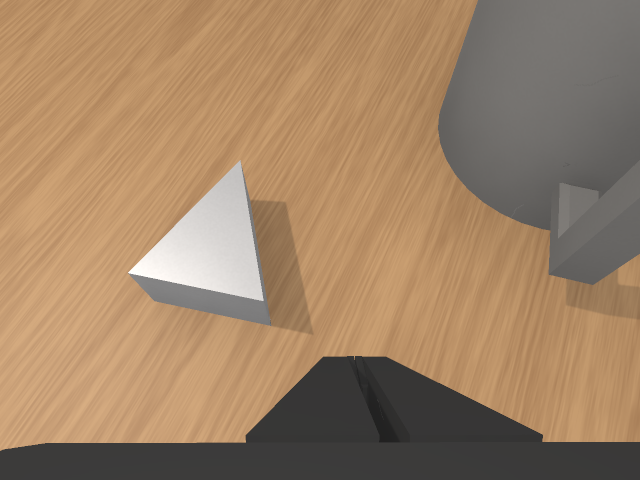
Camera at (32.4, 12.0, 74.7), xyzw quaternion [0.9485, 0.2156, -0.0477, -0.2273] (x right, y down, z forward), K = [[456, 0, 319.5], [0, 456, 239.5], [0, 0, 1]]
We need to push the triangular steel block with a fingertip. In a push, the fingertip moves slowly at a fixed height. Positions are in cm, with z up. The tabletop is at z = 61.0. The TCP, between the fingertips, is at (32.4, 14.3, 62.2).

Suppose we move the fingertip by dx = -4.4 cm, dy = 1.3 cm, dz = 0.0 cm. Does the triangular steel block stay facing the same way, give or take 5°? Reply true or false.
false

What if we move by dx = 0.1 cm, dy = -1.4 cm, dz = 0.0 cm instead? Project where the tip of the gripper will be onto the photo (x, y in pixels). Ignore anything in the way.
(336, 436)

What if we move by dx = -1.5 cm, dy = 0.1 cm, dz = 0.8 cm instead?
(303, 347)

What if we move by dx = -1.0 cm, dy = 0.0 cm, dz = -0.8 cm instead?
(319, 371)

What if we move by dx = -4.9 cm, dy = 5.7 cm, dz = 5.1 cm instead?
(275, 30)

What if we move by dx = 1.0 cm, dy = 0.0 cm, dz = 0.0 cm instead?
(387, 399)
